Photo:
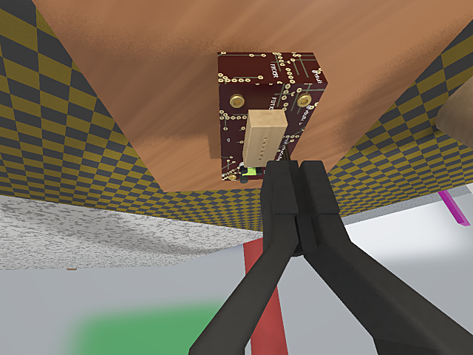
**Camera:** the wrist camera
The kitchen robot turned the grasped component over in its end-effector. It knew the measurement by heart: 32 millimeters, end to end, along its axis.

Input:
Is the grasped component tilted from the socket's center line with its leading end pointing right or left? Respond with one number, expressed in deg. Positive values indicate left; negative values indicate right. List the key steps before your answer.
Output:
Leading end at (281, 157)
30 mm back along its center line: (298, 247)
If it were straight, that would be at (302, 247)
The difference has a component of 4.2 px left
At about 3.79 px/mm, that's 4.2 / 3.79 = 1.1 mm
Its rear end leans asin(1.1 / 30) = 2° that way, so its leading end points right
So: -2
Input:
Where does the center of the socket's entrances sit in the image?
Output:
(262, 149)
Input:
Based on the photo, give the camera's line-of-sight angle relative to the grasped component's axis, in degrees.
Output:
58°
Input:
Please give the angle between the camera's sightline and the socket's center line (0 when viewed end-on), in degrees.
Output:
54°
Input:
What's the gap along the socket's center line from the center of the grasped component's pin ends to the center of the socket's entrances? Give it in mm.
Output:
4.9 mm
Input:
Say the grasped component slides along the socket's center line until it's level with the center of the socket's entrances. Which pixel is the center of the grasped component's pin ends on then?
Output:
(279, 145)
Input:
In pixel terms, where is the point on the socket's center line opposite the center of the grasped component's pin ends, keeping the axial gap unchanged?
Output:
(264, 161)
